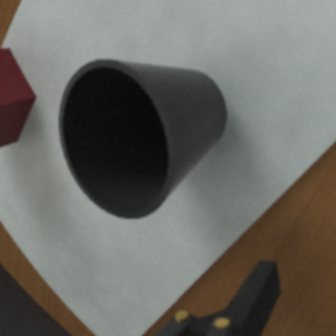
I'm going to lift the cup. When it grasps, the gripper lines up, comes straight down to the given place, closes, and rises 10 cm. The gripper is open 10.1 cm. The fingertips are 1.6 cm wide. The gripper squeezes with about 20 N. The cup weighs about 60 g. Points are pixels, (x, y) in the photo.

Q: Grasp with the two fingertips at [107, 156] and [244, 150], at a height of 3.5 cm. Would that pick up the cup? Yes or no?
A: Yes
